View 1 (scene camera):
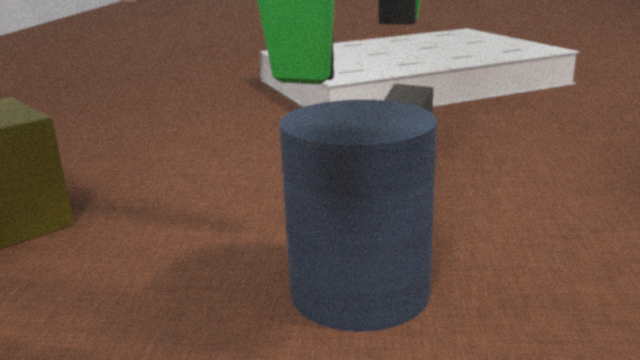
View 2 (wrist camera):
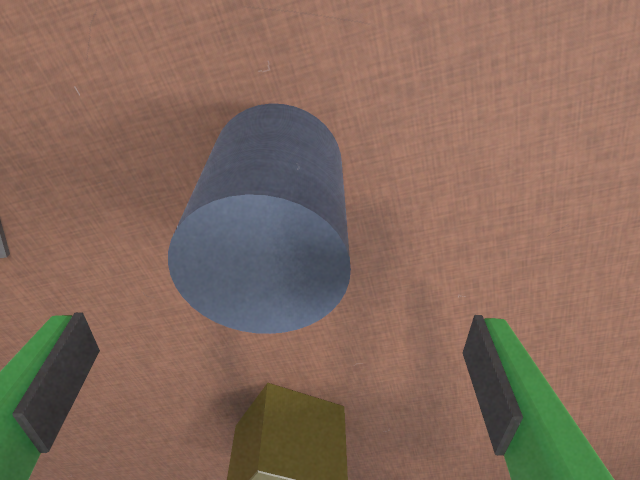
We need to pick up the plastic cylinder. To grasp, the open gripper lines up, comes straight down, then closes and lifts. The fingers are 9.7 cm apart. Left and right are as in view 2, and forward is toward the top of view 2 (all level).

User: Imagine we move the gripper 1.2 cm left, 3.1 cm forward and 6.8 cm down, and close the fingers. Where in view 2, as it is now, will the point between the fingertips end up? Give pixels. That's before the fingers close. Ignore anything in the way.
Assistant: [254, 117]

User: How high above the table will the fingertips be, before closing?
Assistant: 3.3 cm

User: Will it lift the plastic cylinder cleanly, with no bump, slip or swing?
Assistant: No.

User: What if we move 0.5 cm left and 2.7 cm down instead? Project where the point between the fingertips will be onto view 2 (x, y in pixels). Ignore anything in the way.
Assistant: [271, 264]

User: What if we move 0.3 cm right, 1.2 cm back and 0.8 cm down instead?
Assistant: [295, 340]
